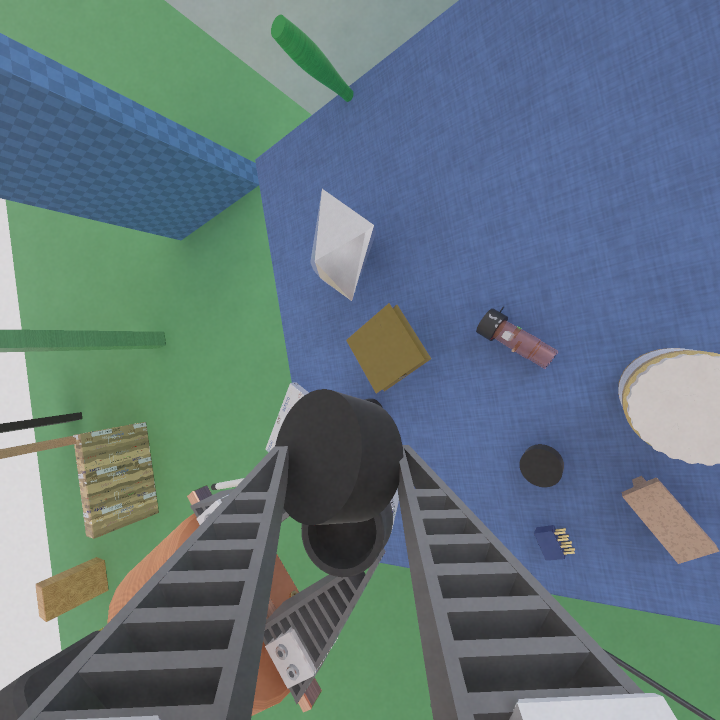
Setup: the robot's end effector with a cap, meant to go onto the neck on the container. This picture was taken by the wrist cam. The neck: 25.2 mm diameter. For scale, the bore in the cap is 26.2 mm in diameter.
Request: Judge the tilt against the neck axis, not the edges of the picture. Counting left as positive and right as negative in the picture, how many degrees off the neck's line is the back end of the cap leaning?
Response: 33°
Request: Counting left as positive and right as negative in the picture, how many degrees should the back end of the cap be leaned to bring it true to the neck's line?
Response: -33°
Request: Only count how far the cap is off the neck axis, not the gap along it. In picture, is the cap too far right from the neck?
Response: Yes
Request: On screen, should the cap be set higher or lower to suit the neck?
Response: lower
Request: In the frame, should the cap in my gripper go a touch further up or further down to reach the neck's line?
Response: down
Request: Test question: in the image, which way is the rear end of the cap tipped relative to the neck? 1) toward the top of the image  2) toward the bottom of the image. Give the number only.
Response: 1
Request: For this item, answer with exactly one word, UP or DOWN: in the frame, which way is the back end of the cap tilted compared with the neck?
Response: UP
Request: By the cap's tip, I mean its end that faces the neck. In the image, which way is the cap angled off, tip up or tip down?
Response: Tip down
